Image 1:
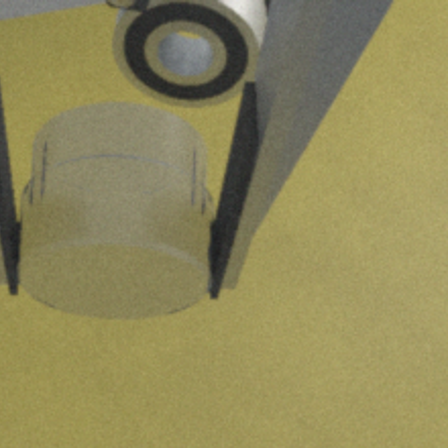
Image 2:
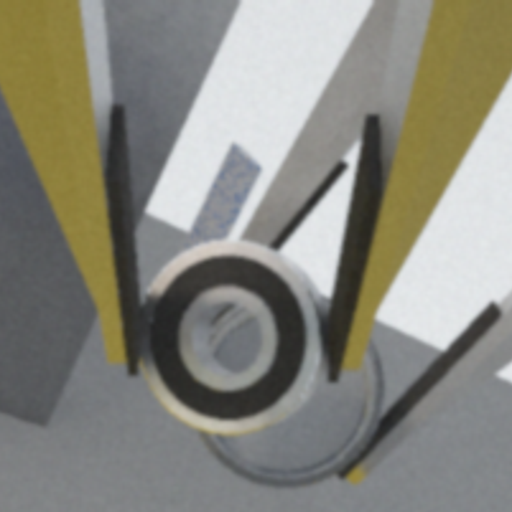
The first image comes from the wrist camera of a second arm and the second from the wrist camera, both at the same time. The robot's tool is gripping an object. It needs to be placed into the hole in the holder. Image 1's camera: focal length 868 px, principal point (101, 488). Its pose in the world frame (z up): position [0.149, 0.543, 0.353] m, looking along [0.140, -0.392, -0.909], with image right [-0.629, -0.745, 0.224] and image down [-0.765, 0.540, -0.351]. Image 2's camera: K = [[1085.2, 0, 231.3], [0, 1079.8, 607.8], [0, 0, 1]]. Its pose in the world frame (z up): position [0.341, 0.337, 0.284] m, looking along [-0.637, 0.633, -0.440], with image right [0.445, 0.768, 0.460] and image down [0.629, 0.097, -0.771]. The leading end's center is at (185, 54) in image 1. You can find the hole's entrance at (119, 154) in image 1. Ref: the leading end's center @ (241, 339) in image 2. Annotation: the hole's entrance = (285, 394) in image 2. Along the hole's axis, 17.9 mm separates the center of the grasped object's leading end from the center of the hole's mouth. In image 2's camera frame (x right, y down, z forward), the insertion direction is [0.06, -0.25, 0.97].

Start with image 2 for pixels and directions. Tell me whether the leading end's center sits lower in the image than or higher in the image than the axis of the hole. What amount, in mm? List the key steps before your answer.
Leading end at (241, 339), hole at (285, 394)
Gap along the axis ≈ 17.9 mm
Pushed straight in, it lands at (247, 338)
Its miss has a component of 56.8 px up in the image
Scale that way ≈ 6.39 px/mm
Offset = 56.8 / 6.39 = 8.9 mm
So: higher, 8.9 mm
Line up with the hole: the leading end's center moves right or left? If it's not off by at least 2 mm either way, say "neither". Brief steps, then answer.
Leading end at (241, 339), hole at (285, 394)
Gap along the axis ≈ 17.9 mm
Pushed straight in, it lands at (247, 338)
Its miss has a component of 38.9 px left
Scale that way ≈ 6.27 px/mm
Offset = 38.9 / 6.27 = 6.2 mm
So: right
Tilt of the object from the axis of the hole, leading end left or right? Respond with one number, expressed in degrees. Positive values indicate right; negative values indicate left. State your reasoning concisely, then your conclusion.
Leading end at (241, 339)
10 mm back along its center line: (224, 339)
If it were straight, that would be at (237, 339)
The difference has a component of 13.5 px left
At about 7.46 px/mm, that's 13.5 / 7.46 = 1.8 mm
Its tail end leans asin(1.8 / 10) = 10° that way, so its leading end points right
So: 10
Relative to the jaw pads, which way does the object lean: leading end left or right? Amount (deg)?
right, 15°
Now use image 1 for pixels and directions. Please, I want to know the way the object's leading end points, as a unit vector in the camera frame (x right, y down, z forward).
[-0.19, 0.94, -0.28]
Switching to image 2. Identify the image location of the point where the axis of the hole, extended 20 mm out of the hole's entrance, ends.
(283, 403)
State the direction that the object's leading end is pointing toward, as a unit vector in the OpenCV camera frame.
[0.24, -0.24, 0.94]
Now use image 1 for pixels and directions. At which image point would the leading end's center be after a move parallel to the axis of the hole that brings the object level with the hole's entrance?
(181, 149)
